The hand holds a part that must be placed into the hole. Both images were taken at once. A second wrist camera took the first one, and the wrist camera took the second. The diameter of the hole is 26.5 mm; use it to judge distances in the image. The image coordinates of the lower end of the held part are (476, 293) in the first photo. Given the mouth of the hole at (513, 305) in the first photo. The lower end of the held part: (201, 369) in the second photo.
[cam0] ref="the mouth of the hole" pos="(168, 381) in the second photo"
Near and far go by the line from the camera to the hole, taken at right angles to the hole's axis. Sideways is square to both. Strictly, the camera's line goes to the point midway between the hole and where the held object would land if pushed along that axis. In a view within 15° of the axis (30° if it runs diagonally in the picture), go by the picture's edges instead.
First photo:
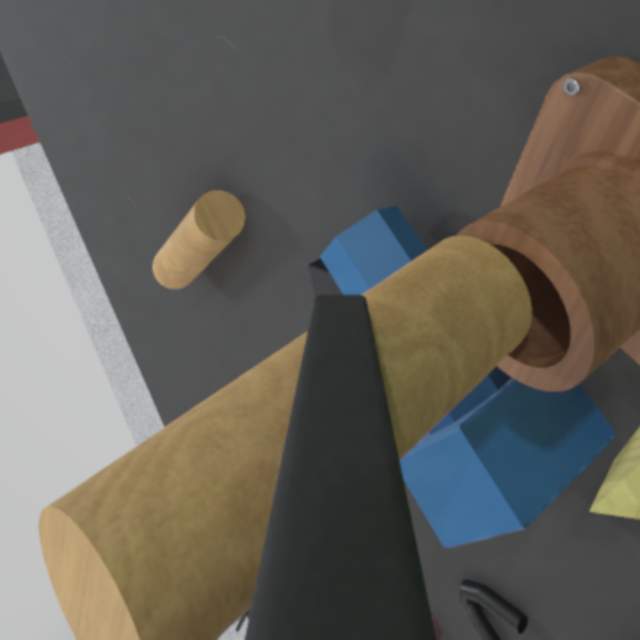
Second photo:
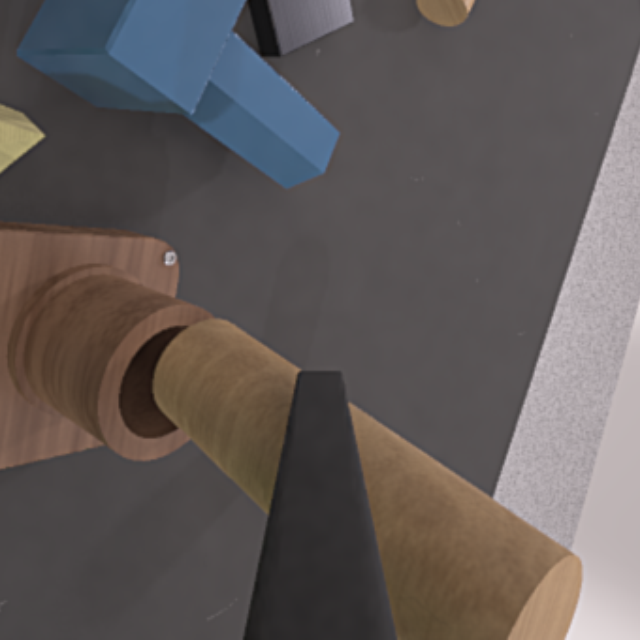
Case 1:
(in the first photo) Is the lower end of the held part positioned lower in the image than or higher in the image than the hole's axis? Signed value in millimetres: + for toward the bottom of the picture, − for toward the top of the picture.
-6

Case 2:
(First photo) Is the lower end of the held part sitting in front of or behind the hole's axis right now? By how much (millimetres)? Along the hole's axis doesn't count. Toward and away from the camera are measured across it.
behind, 5 mm

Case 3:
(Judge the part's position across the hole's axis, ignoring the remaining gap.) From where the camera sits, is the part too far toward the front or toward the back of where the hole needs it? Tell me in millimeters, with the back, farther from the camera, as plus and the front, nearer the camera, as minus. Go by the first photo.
+5 mm

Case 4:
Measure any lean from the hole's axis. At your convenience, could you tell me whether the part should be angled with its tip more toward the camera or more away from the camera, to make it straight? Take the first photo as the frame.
Toward

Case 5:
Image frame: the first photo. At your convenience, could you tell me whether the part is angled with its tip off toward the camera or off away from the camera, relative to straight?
Away

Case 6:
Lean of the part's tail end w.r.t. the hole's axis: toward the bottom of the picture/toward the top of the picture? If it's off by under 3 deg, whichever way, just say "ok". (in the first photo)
down

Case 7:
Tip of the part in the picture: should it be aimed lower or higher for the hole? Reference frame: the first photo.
lower

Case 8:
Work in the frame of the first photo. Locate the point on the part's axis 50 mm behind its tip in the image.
(309, 428)

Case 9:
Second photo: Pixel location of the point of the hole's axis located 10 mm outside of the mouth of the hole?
(196, 395)

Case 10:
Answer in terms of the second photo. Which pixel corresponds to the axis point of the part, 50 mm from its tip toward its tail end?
(347, 486)

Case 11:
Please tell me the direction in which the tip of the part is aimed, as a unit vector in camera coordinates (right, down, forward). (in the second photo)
[-0.67, -0.23, 0.71]

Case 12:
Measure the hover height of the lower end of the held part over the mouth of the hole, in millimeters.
2 mm

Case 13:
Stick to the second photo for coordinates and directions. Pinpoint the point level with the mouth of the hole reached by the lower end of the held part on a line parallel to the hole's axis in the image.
(195, 366)

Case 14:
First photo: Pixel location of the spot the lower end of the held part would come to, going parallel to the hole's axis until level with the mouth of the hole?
(483, 288)

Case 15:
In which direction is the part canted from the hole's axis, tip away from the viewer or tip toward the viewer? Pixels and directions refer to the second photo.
away

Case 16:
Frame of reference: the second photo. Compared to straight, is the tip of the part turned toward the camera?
No
